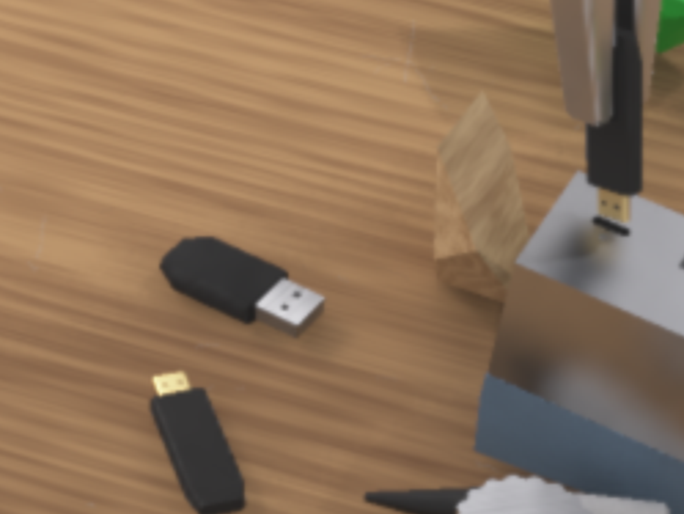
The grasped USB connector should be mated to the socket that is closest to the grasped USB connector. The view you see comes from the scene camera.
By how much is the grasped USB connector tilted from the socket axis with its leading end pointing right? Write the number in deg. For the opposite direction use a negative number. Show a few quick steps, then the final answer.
Leading end at [614, 217]
20 mm back along its center line: [613, 131]
If it were straight, that would be at [632, 148]
The difference has a component of 22.7 px left
At about 4.73 px/mm, that's 22.7 / 4.73 = 4.8 mm
Its back end leans asin(4.8 / 20) = 14° that way, so its leading end points right
Answer: +14

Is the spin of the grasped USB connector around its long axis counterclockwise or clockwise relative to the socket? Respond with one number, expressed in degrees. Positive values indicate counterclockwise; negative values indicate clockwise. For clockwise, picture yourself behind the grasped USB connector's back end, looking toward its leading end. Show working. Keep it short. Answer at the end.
Across its leading end, its midline runs from [599, 212] to [628, 222]
Matched to the socket, that would run from [596, 214] to [631, 220]
So it's rolled about 20° clockwise
Answer: -20

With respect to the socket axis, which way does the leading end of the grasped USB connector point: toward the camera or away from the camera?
toward

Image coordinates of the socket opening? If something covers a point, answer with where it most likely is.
[611, 226]

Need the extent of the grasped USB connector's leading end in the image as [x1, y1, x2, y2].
[598, 211, 629, 223]

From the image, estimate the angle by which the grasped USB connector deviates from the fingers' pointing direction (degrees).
0°

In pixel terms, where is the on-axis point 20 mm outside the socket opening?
[630, 157]

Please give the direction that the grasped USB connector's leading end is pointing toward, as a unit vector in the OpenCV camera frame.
[0.04, 0.92, 0.38]

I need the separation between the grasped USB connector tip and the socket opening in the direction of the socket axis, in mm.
2.5 mm

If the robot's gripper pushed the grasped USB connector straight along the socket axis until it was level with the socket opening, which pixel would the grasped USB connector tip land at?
[611, 225]
